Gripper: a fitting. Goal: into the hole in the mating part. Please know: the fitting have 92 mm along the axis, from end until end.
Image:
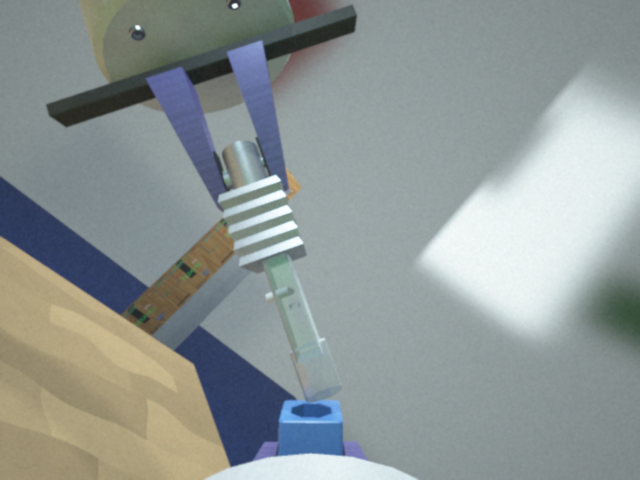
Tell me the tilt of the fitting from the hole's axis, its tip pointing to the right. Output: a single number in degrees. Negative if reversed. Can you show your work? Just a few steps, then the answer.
Tip at [324, 394]
50 mm back along its center line: [276, 255]
If it were straight, that would be at [325, 246]
The difference has a component of 49.4 px to the left
At about 2.8 px/mm, that's 49.4 / 2.8 = 17.6 mm
Its tail end leans asin(17.6 / 50) = 21° that way, so its tip points to the right
Final answer: 21

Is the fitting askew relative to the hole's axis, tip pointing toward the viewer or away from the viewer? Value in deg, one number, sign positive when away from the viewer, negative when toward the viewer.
-2

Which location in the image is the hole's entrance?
[311, 409]

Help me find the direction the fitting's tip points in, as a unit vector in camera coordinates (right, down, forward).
[0.34, 0.93, -0.15]

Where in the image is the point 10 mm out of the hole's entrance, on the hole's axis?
[311, 378]

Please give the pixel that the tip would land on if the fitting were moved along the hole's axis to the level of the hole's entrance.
[324, 410]
